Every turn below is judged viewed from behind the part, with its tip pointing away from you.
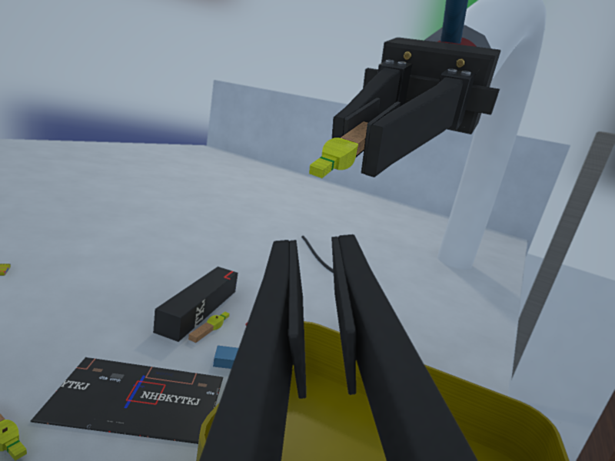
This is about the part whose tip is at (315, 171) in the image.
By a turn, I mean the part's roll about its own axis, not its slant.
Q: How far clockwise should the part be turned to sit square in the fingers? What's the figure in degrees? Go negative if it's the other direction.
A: 4
